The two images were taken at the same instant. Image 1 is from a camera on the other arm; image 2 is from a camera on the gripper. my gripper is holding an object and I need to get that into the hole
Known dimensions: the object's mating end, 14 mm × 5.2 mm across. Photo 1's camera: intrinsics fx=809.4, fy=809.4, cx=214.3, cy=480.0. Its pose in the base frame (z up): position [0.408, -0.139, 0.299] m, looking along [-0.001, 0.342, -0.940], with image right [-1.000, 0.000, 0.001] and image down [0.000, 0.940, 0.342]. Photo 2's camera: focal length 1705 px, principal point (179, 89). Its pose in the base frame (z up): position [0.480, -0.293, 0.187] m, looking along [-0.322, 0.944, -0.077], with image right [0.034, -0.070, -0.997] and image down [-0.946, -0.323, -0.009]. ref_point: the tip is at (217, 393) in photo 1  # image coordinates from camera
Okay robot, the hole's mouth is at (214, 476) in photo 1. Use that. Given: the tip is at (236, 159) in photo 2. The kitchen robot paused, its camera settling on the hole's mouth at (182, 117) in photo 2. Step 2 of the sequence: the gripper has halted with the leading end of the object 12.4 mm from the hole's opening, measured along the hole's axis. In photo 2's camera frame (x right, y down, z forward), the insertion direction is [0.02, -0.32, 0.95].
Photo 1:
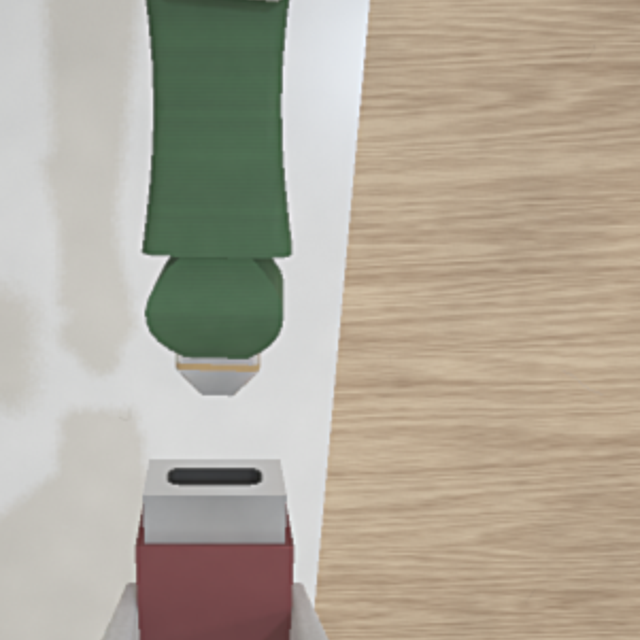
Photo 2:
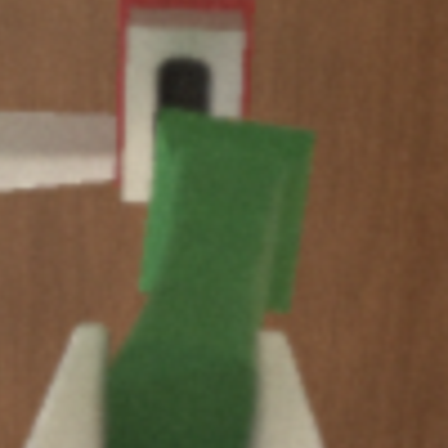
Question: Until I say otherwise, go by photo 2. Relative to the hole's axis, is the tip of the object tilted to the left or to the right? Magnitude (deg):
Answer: 5 deg right
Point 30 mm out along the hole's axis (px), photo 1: (214, 297)
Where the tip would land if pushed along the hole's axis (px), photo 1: (217, 460)
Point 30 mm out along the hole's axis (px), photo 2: (177, 210)
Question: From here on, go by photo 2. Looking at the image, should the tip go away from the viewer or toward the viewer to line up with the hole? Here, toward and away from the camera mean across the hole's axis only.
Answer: Toward
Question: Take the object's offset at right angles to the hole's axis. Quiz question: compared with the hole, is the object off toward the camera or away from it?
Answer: Away from it
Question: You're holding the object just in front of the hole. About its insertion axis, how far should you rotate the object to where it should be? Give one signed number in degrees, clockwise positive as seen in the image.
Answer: -4°
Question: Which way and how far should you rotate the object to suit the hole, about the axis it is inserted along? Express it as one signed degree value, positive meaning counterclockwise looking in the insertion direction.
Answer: +4°
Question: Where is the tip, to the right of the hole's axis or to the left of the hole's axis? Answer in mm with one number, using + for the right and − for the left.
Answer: 6.7
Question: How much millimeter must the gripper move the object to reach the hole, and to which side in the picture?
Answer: 6.7 mm to the left
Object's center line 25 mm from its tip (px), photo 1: (218, 243)
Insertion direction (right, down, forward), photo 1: [0.00, 0.91, 0.42]
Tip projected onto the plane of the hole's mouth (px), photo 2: (235, 123)
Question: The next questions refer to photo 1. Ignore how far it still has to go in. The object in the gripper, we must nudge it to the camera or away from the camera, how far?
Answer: To the camera, 6.7 mm.
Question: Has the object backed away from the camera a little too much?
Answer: Yes
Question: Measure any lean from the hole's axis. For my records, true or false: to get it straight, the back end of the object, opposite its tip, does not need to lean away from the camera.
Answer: False
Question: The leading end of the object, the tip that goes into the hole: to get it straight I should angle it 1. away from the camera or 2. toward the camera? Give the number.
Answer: 2
